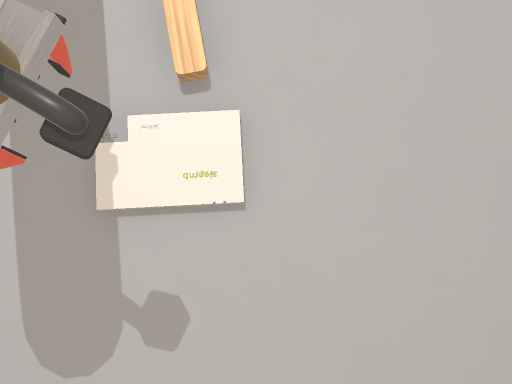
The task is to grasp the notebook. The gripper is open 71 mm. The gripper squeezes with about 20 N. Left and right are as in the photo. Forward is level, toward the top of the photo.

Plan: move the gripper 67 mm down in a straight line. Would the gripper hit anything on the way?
Yes
